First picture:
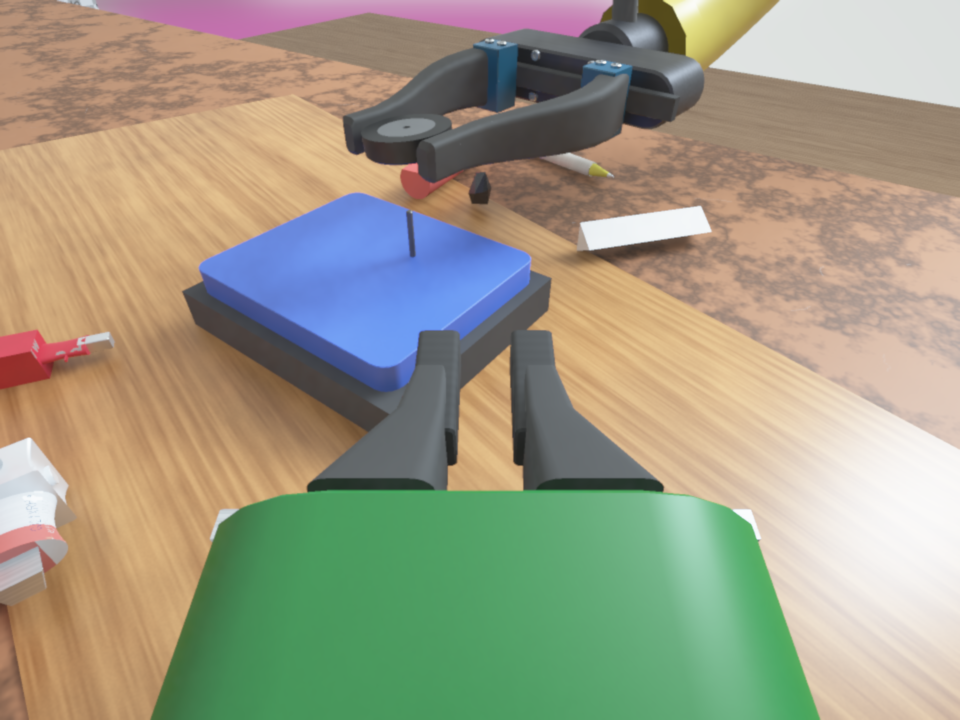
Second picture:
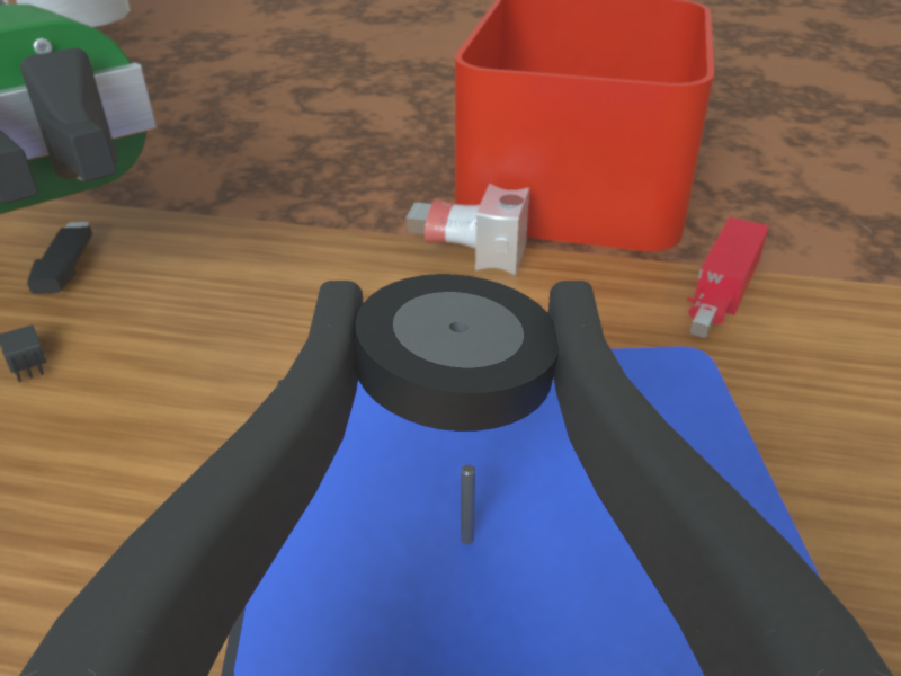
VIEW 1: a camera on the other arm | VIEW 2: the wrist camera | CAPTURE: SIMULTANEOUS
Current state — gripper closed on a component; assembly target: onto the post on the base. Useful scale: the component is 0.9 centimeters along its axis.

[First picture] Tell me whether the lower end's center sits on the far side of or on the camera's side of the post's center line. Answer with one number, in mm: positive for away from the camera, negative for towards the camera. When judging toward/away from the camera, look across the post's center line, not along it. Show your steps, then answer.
The first picture: lower end at (410, 150), post at (409, 210)
The second picture: lower end at (453, 367), post at (468, 468)
Let g be the gap along the axis, d the offset away from the first picture's camera, and s the offset to the right in the first picture
s ≈ 2.5 mm
In the first picture it looks 23.9 mm out along the axis: 0.9 g + 0.43 d = 23.9
In the second picture it looks 18.3 mm out along the axis: 0.69 g - 0.49 d - 0.54 s = 18.3
Solving: g = 27.3 mm, d = -1.6 mm
Answer: -1.6
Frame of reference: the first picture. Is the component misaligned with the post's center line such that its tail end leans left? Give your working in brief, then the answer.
Lower end at (410, 150)
10 mm back along its center line: (406, 124)
If it were straight, that would be at (408, 124)
The difference has a component of 2.3 px left
At about 2.52 px/mm, that's 2.3 / 2.52 = 0.9 mm
Its tail end leans asin(0.9 / 10) = 5° that way, so its lower end points right
Answer: yes
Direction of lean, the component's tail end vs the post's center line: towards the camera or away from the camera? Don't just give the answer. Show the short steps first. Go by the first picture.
If it were straight, the component would be seen about 70° from end-on
It's seen about 73° from end-on
Its tail end leans 73 - 70 = 3° away from the camera, so its lower end points towards the camera
Answer: away
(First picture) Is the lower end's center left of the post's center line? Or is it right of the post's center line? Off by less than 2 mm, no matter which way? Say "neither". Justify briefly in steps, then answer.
Lower end at (410, 150), post at (409, 210)
Gap along the axis ≈ 27.4 mm
Pushed straight on, it lands at (415, 212)
Its miss has a component of 5.8 px right
Scale that way ≈ 2.27 px/mm
Offset = 5.8 / 2.27 = 2.6 mm
Answer: right
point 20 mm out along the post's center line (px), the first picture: (405, 166)
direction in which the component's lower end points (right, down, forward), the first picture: [0.08, 0.77, 0.63]
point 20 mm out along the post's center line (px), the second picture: (469, 394)
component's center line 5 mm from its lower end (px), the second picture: (456, 345)
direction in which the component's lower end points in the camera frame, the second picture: [-0.10, 0.81, 0.57]
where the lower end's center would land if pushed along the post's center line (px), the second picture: (453, 470)
